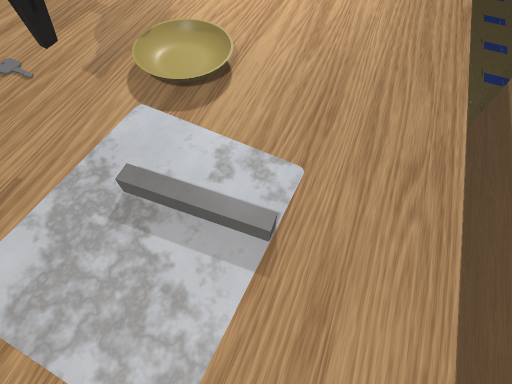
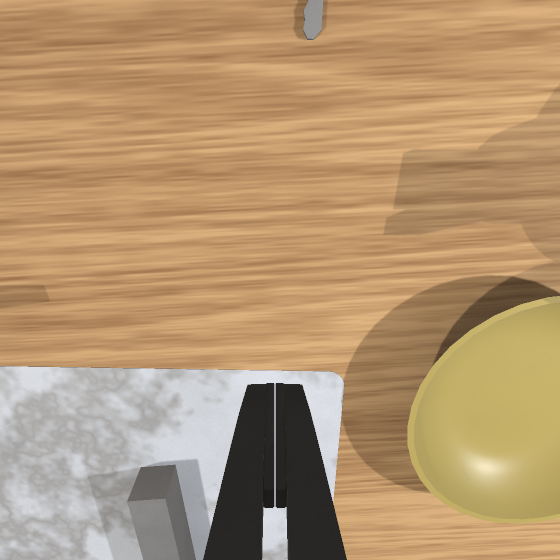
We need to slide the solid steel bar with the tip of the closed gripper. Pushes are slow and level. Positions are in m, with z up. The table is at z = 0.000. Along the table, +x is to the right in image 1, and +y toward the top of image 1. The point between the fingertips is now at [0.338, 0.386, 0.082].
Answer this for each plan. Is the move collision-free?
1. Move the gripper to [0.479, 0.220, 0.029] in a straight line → Yes
